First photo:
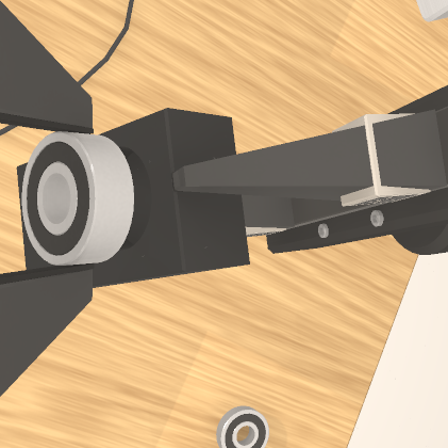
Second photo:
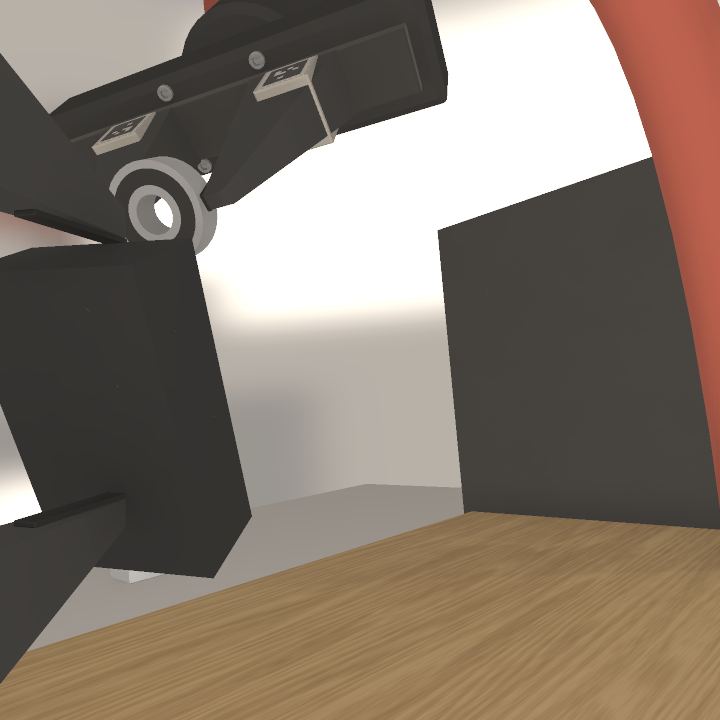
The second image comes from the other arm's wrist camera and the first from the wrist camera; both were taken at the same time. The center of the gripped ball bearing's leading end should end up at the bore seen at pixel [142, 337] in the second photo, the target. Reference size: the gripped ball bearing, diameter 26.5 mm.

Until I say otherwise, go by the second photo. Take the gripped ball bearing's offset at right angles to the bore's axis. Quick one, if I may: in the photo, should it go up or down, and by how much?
Down, 24.2 mm
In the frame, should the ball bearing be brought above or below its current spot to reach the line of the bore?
Below
